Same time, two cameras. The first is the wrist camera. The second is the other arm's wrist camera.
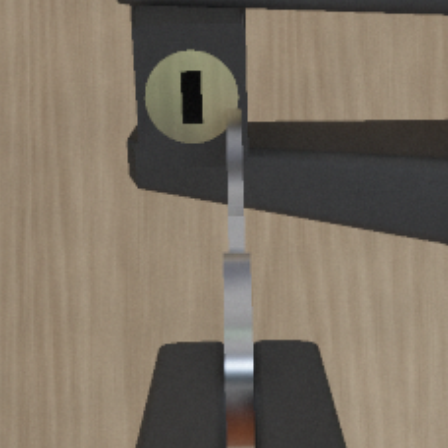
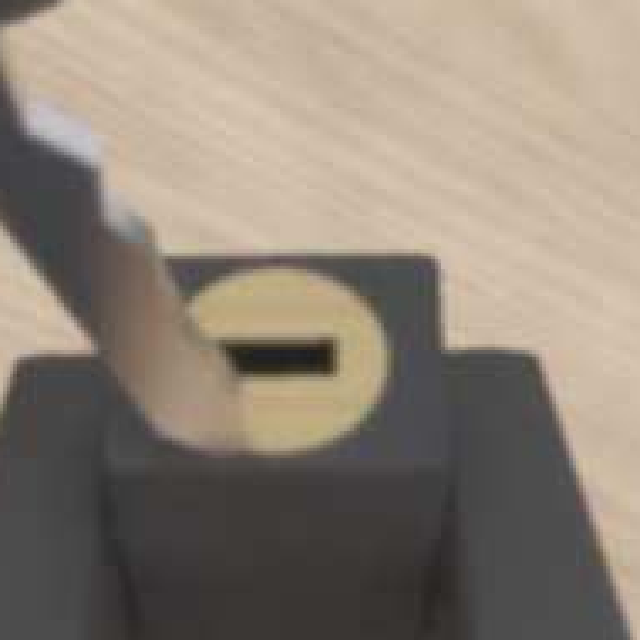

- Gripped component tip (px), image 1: (234, 114)
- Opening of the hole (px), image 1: (191, 97)
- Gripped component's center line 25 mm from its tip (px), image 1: (236, 246)
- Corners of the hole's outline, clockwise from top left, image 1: (180, 71), (200, 70), (203, 123), (182, 124)
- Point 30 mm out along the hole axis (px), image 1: (194, 171)
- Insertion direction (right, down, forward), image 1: [-0.08, -0.50, 0.86]
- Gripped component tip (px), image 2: (235, 437)
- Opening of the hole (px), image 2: (276, 358)
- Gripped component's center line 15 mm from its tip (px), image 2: (117, 273)
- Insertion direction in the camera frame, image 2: [0.01, 0.52, 0.85]
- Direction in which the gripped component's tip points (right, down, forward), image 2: [0.37, 0.51, 0.77]
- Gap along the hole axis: 0.5 mm
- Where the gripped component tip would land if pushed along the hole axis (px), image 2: (235, 442)
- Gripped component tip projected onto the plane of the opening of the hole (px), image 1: (233, 113)
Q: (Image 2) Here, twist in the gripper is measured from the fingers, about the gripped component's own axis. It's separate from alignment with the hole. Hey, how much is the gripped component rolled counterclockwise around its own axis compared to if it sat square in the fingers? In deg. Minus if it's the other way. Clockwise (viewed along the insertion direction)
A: 0
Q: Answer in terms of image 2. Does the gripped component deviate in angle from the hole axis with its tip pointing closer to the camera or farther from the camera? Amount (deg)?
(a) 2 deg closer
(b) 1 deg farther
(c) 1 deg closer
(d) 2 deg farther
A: a
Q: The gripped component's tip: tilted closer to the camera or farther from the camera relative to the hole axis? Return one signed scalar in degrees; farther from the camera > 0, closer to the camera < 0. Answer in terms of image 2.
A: -2
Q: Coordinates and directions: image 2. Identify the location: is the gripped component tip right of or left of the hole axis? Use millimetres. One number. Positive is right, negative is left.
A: -2.3
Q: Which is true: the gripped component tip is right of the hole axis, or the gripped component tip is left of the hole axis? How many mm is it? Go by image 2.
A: 2.3 mm left
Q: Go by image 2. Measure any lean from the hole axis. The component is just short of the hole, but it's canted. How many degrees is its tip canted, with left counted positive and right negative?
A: -21°
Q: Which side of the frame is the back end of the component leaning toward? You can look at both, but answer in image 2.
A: Left
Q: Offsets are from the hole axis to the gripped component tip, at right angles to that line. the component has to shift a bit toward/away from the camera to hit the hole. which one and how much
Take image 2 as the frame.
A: away, 5.3 mm
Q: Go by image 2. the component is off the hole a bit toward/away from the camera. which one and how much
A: toward, 5.3 mm
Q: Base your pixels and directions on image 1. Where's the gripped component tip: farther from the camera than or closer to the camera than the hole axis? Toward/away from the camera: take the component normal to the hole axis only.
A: Farther
